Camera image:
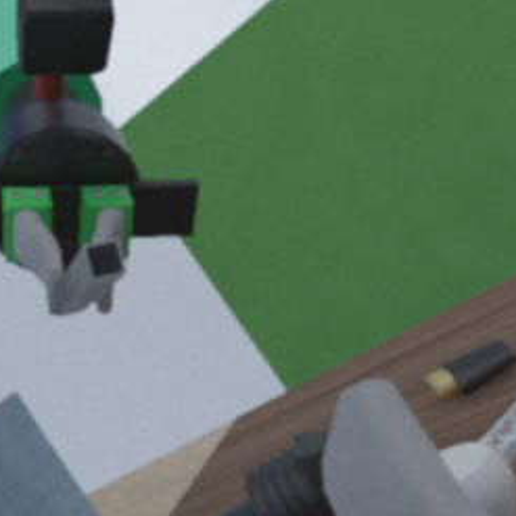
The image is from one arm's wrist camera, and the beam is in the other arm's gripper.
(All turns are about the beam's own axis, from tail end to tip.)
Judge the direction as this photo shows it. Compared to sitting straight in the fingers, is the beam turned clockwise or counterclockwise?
counterclockwise
